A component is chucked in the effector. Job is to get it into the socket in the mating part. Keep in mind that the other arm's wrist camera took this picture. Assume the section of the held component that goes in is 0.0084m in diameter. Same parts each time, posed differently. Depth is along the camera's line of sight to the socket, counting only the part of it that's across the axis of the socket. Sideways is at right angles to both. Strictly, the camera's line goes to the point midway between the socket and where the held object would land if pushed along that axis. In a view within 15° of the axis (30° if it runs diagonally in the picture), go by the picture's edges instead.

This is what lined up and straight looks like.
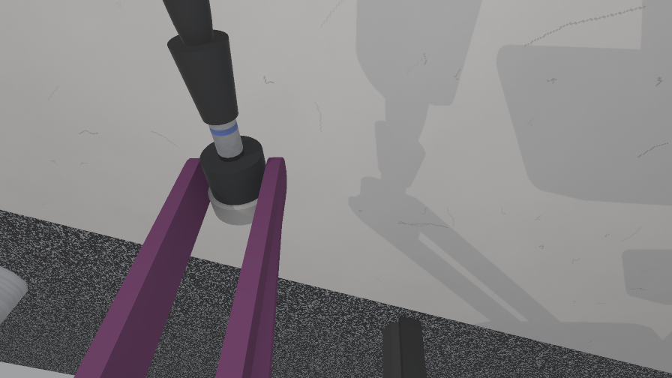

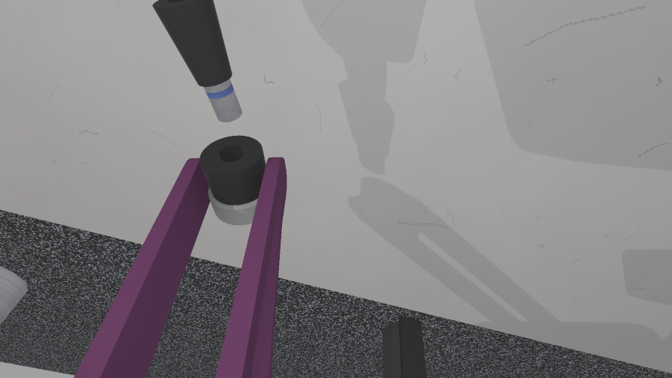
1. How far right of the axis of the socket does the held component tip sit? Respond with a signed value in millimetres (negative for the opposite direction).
2.9

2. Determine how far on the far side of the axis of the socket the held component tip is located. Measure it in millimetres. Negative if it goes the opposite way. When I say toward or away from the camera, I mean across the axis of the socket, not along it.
8.0

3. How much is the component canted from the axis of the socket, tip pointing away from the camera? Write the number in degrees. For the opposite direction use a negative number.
-3

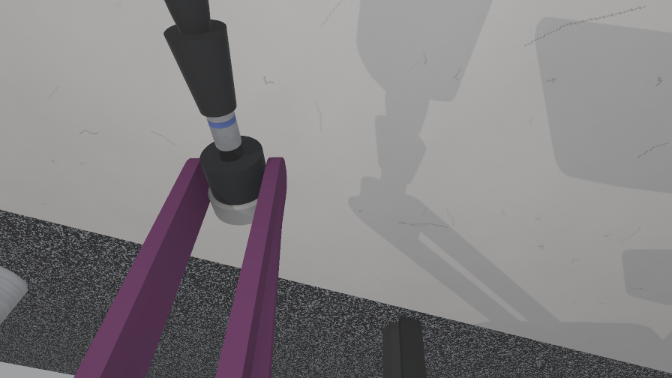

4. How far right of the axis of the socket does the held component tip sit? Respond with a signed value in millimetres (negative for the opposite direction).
0.1

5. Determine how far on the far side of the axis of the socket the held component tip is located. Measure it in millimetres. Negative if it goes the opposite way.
0.1

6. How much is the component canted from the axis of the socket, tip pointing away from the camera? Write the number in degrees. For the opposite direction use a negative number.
0

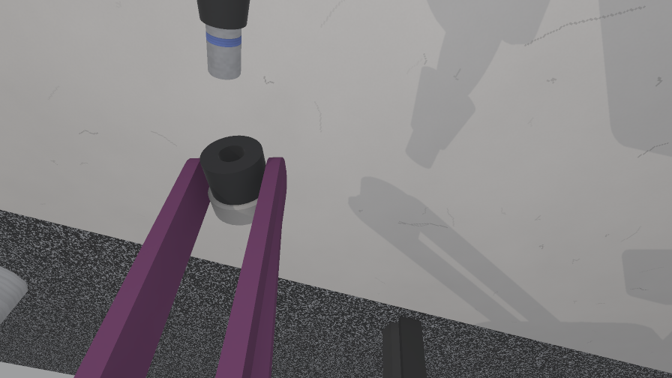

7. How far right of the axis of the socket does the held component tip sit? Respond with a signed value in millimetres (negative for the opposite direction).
4.3

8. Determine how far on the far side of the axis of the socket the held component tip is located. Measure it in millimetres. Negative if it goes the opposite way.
-5.1

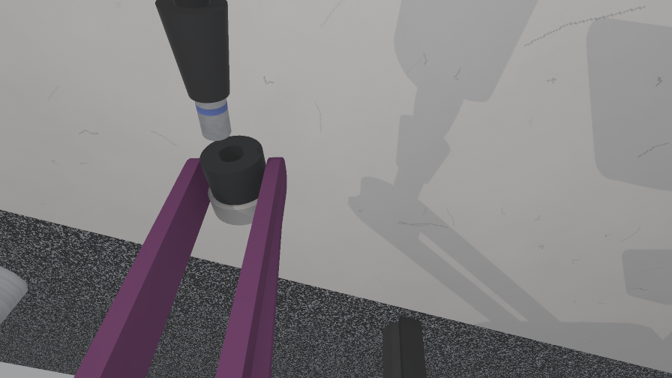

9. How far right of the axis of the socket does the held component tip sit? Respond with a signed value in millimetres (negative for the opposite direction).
-2.4

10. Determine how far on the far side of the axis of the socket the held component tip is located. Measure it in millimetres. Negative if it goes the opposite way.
-4.7

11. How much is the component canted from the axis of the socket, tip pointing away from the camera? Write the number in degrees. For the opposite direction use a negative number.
3

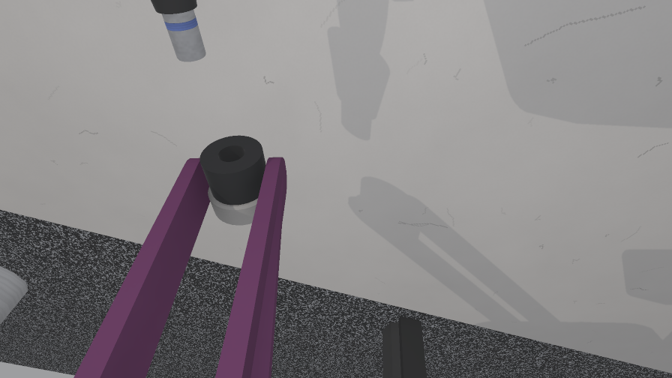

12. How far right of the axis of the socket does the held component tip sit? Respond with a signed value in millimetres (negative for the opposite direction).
-2.9

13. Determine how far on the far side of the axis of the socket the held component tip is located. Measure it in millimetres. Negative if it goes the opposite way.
12.4

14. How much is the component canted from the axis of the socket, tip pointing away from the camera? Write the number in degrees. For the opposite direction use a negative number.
0

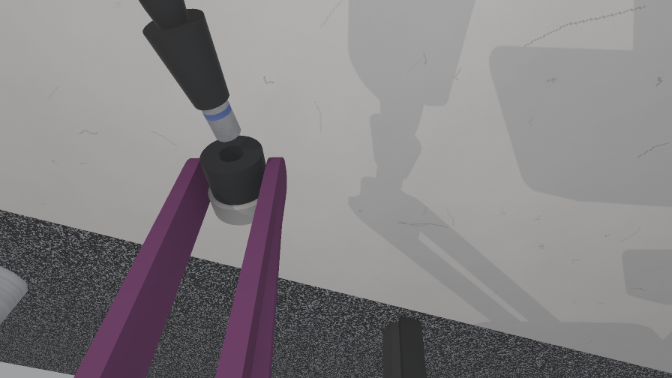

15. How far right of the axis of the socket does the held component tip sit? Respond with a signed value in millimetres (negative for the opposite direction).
0.9

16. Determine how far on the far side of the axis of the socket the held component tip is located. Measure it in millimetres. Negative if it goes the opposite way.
1.8

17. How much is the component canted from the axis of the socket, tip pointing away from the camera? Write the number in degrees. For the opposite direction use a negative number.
2
